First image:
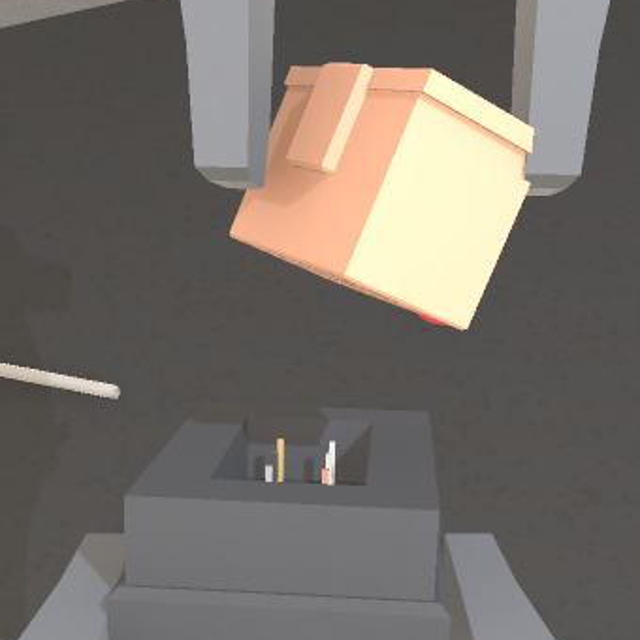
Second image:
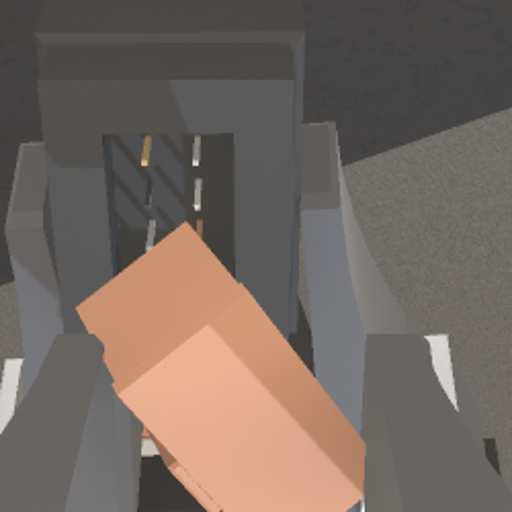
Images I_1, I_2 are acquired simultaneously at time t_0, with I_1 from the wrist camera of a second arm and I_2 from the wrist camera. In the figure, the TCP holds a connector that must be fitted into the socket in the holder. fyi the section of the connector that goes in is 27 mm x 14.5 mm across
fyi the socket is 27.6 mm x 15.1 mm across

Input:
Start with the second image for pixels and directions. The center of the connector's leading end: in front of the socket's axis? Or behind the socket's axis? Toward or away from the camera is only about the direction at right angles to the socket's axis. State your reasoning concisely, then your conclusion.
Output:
The second image: leading end at [199, 346], socket at [172, 235]
The first image: leading end at [338, 280], socket at [299, 447]
Let g be the gap along the axis, d the offset away from the second image's camera, and s the offset to the right in the second image
s ≈ 4.0 mm
In the second image it looks 11.8 mm out along the axis: 0.54 g + 0.84 d - 0.02 s = 11.8
In the first image it looks 17.0 mm out along the axis: 0.97 g - 0.24 d - 0.04 s = 17.0
Solving: g = 18.3 mm, d = 2.4 mm
Answer: behind

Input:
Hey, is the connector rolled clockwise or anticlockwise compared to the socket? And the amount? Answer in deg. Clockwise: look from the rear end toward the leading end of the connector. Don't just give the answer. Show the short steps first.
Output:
Across its leading end, its midline runs from [146, 387] to [251, 305]
Matched to the socket, that would run from [135, 360] to [261, 333]
So it's rolled about 31° anticlockwise
Answer: anticlockwise, 31 degrees

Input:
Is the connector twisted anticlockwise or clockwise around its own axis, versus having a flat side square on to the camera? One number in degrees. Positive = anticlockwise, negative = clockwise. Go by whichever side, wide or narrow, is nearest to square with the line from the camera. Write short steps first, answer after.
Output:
Across its leading end, its midline runs from [146, 387] to [251, 305]
Square to the camera, that would run from [144, 384] to [253, 308]
So it's rolled about 4° anticlockwise
Answer: 4

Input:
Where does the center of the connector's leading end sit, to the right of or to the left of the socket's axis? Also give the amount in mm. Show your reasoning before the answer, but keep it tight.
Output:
Leading end at [199, 346], socket at [172, 235]
Gap along the axis ≈ 18.3 mm
Pushed straight in, it lands at [204, 253]
Its miss has a component of 33.3 px to the right
Scale that way ≈ 8.27 px/mm
Offset = 33.3 / 8.27 = 4.0 mm
Answer: right, 4.0 mm

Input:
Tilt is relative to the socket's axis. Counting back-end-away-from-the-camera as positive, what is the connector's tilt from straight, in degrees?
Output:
-10 degrees

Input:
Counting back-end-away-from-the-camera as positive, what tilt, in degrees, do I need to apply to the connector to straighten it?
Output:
10 degrees

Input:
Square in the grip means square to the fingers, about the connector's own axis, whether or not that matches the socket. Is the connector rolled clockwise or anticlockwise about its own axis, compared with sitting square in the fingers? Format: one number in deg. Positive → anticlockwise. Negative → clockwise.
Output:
33

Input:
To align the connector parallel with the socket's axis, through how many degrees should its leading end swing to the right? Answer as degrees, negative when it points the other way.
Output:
20

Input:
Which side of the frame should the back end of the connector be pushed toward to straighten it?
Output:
Left

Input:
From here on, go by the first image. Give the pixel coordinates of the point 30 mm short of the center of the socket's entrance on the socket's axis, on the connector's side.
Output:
[306, 160]

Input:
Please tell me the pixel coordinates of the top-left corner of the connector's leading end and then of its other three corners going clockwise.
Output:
[228, 235], [343, 277], [465, 331], [335, 282]

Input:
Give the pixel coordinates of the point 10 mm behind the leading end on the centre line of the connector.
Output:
[377, 187]

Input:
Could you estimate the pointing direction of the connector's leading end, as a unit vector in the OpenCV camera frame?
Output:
[-0.39, 0.91, 0.13]

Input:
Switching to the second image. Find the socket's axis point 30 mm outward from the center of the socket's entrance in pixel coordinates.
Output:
[156, 397]

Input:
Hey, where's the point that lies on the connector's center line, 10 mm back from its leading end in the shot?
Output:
[230, 391]

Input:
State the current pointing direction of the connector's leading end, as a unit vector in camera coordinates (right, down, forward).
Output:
[-0.35, -0.39, 0.85]

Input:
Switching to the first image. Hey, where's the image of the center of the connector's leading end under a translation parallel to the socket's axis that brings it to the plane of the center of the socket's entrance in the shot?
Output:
[333, 455]

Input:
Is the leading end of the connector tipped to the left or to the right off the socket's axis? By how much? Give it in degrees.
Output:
left, 21 degrees
